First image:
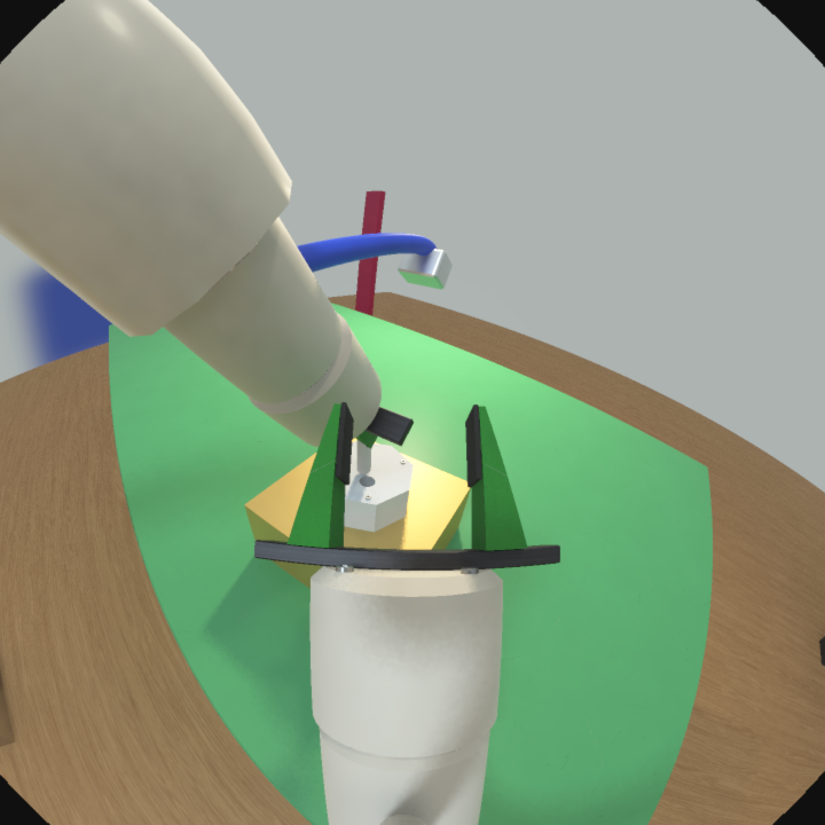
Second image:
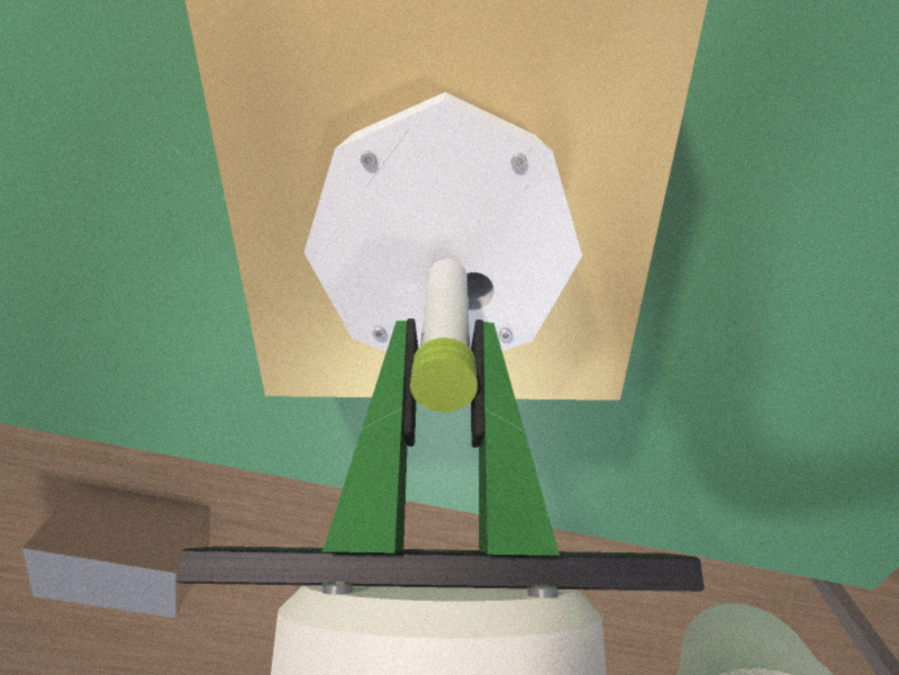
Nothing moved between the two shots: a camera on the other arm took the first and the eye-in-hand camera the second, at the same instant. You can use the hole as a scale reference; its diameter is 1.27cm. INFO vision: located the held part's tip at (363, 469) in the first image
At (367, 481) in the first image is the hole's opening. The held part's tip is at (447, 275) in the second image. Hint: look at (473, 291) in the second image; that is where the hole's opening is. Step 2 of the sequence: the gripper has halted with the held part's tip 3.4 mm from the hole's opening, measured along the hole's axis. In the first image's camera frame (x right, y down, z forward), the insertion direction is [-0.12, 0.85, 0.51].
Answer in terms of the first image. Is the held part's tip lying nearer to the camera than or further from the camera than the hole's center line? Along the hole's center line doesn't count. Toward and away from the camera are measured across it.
further
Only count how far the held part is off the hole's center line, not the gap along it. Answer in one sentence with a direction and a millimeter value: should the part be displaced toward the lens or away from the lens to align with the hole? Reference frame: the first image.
It should be displaced 9.7 mm toward the lens.
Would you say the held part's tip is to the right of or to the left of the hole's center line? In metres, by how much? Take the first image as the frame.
left, 0.0033 m
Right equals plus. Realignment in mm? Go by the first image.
3.3 mm
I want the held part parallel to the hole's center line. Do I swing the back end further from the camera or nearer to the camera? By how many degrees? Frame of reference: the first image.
further, 1°
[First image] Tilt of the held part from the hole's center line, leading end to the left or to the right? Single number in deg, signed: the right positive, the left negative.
2
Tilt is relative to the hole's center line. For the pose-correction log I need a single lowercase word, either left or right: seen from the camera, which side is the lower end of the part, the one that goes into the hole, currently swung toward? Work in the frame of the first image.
right
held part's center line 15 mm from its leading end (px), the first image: (364, 455)
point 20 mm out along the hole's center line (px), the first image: (368, 461)
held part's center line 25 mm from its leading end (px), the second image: (446, 316)
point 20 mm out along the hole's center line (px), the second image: (476, 321)
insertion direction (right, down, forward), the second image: [0.01, -0.49, 0.87]
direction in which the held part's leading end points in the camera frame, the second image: [0.02, -0.53, 0.85]
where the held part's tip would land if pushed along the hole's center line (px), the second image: (447, 271)
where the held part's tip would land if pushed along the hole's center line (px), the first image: (363, 473)
